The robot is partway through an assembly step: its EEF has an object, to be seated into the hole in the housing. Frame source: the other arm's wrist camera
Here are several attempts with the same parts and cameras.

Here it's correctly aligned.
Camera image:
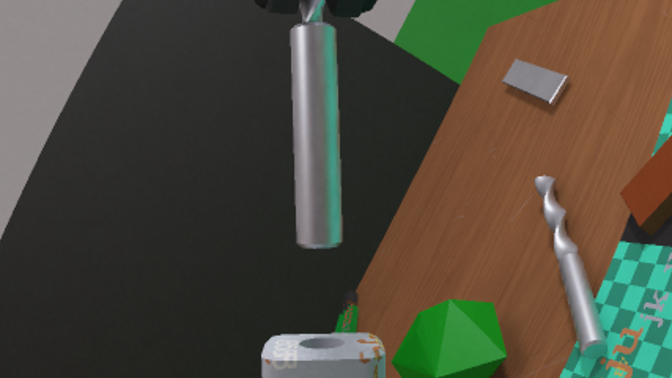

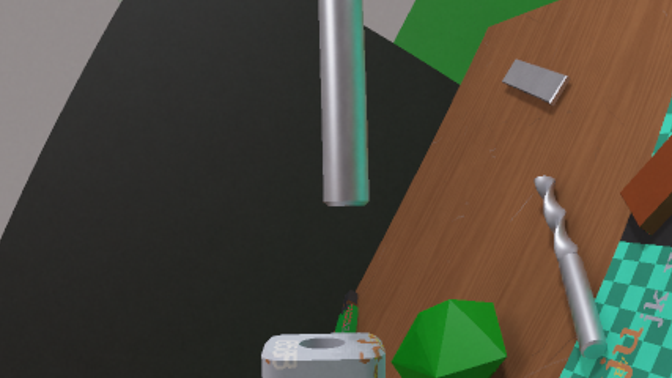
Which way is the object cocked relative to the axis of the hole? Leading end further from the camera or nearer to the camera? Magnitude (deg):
Nearer, 2.1°

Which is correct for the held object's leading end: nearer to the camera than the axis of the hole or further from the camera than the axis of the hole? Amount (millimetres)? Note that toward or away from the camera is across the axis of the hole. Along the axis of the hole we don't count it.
Further, 2 mm

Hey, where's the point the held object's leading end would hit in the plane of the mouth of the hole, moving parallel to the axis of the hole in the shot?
(349, 340)

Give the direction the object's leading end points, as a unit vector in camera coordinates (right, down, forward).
[0.02, 1.00, 0.04]

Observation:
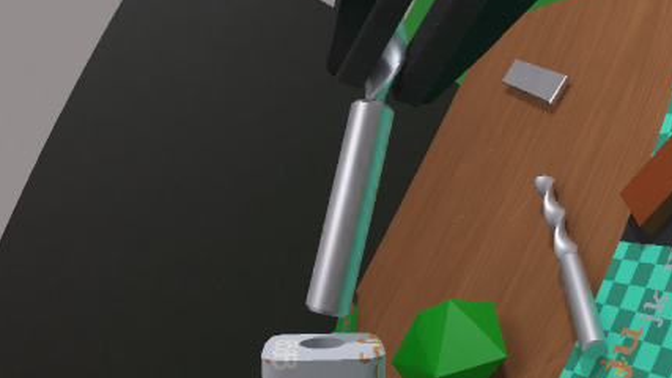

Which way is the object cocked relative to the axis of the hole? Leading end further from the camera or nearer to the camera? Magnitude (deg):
Nearer, 5.7°

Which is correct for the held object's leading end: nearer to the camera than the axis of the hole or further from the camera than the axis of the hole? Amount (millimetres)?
Further, 2 mm

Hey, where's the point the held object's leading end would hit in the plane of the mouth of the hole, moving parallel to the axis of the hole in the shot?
(326, 340)

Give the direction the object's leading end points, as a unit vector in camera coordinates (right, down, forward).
[-0.23, 0.97, -0.01]

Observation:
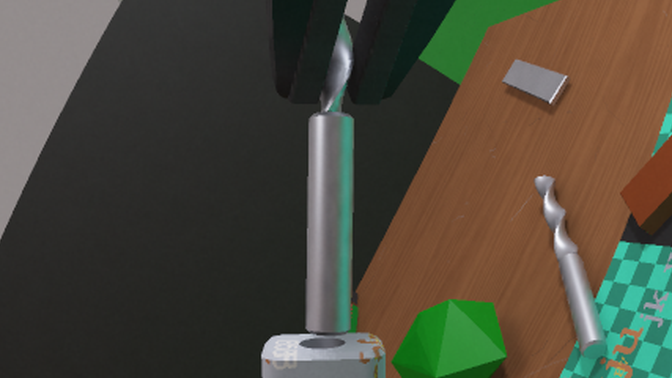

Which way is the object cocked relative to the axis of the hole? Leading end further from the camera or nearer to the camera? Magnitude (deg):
Nearer, 3.4°

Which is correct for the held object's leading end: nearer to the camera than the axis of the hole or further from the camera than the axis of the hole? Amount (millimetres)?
Further, 1 mm

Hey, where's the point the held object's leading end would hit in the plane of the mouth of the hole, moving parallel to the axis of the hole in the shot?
(328, 342)

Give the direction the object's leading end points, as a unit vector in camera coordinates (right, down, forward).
[-0.02, 1.00, 0.02]

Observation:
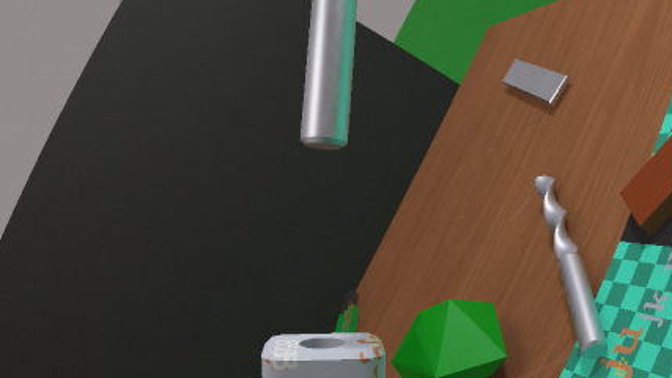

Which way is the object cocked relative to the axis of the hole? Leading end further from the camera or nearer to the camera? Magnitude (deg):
Nearer, 6.9°

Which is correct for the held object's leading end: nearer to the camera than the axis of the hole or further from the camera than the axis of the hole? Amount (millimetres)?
Nearer, 4 mm

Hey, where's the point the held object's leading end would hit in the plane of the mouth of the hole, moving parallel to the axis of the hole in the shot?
(328, 347)

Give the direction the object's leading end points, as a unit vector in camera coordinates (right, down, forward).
[-0.08, 1.00, -0.04]

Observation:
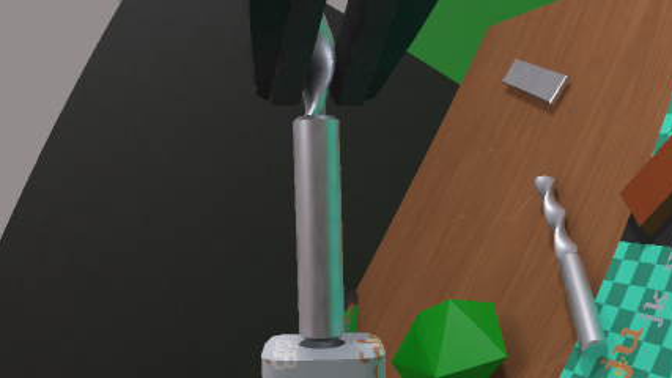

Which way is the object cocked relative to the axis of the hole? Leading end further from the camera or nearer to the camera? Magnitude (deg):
Nearer, 0.1°

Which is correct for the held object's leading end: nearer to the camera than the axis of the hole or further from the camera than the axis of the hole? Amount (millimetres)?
0 mm

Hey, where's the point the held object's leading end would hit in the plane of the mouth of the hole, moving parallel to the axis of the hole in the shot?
(322, 343)

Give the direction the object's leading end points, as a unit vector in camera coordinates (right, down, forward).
[0.03, 1.00, 0.08]
